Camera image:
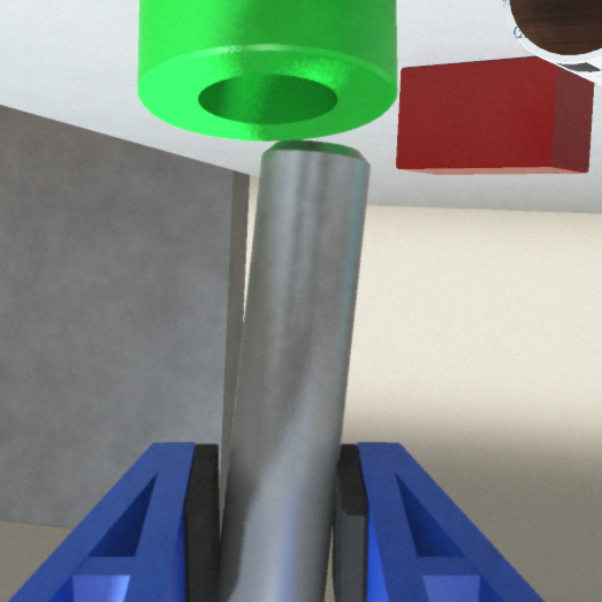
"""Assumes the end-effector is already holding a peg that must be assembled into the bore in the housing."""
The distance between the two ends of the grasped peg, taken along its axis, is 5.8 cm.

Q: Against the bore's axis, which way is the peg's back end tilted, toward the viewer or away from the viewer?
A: away

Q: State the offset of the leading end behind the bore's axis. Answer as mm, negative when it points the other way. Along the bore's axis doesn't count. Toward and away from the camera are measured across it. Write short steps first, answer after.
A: Leading end at [317, 148], bore at [267, 100]
Gap along the axis ≈ 4.5 mm
Pushed straight in, it lands at [317, 106]
Its miss has a component of 5.6 px away from the viewer
Scale that way ≈ 3.51 px/mm
Offset = 5.6 / 3.51 = 1.6 mm
Answer: 1.6

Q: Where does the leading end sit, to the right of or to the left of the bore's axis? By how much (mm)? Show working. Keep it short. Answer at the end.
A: Leading end at [317, 148], bore at [267, 100]
Gap along the axis ≈ 4.5 mm
Pushed straight in, it lands at [317, 106]
Its miss has a component of 49.7 px to the right
Scale that way ≈ 9.87 px/mm
Offset = 49.7 / 9.87 = 5.0 mm
Answer: right, 5.0 mm

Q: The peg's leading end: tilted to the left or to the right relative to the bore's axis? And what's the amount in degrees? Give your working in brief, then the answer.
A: Leading end at [317, 148]
30 mm back along its center line: [286, 443]
If it were straight, that would be at [319, 445]
The difference has a component of 33.0 px to the left
At about 10.09 px/mm, that's 33.0 / 10.09 = 3.3 mm
Its back end leans asin(3.3 / 30) = 6° that way, so its leading end points to the right
Answer: right, 6°
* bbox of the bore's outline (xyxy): [197, 74, 337, 124]
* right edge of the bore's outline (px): [337, 100]
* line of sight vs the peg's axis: 80°
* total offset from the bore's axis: 5.3 mm
